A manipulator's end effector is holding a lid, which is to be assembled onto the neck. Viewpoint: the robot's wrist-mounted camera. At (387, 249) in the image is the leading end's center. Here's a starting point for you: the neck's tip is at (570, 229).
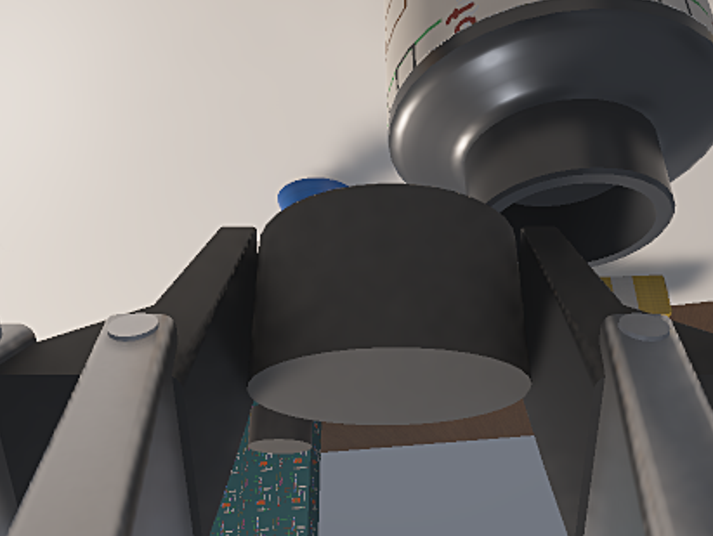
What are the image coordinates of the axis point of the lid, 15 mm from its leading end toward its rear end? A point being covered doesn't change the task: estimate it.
(388, 345)
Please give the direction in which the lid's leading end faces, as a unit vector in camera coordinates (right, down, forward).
[-0.01, -0.88, 0.47]
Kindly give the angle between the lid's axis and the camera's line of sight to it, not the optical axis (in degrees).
63
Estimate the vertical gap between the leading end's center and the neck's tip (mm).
8.5
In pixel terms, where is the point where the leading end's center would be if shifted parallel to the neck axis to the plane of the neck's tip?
(386, 201)
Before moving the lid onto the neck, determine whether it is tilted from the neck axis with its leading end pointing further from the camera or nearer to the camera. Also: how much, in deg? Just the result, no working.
2° nearer
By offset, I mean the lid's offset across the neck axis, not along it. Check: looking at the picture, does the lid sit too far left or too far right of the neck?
Too far left
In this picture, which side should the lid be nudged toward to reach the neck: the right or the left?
It should be nudged toward the right.
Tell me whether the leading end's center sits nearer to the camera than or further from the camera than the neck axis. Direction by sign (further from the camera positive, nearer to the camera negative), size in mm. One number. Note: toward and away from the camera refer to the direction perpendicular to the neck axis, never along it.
-14.5
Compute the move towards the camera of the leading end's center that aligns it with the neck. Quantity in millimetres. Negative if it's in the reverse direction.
-14.5
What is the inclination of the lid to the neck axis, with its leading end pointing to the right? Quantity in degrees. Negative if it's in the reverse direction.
+1
